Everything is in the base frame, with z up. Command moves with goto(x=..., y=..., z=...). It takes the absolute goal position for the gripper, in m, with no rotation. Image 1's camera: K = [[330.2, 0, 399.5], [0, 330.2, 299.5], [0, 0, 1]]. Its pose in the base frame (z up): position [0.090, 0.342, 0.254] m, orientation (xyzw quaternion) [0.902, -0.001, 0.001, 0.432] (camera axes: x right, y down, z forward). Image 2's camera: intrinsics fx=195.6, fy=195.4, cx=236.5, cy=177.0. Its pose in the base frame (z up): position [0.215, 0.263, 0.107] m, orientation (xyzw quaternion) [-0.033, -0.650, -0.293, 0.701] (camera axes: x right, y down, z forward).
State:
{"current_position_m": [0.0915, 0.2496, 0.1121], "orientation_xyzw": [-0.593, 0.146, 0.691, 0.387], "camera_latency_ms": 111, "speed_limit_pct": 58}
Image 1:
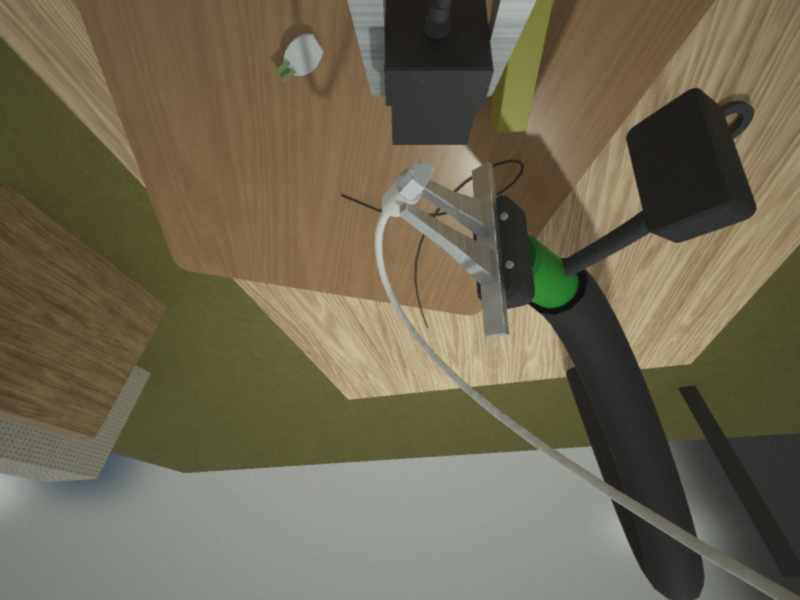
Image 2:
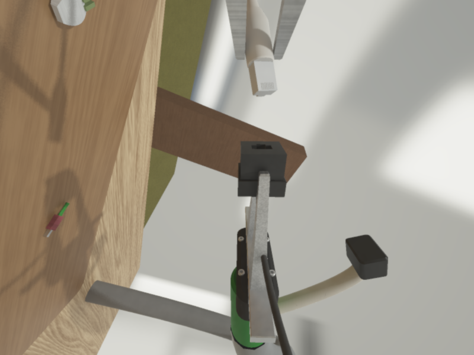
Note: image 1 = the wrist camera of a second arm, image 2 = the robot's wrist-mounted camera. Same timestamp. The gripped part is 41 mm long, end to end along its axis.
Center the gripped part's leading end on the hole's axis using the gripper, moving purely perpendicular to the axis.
goto(x=0.0912, y=0.2496, z=0.1122)
